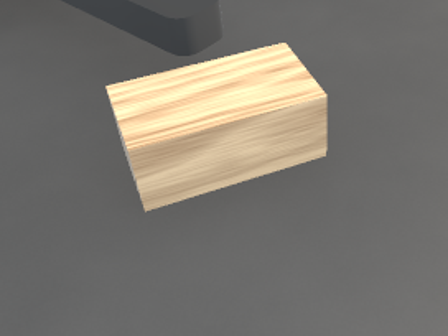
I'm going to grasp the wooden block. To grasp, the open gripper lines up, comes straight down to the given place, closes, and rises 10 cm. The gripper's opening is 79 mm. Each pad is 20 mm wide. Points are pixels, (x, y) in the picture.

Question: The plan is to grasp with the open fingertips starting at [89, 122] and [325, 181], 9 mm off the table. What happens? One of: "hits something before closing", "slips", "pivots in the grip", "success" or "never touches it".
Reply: success
